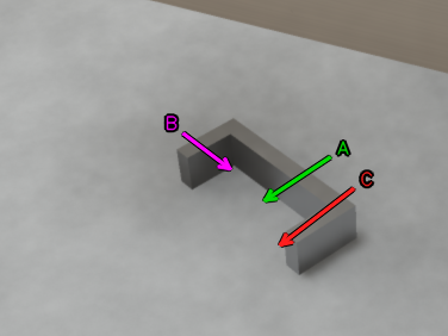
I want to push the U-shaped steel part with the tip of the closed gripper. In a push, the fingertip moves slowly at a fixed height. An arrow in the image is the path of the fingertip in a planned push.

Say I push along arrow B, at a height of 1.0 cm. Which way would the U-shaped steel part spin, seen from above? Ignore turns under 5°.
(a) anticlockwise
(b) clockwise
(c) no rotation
c
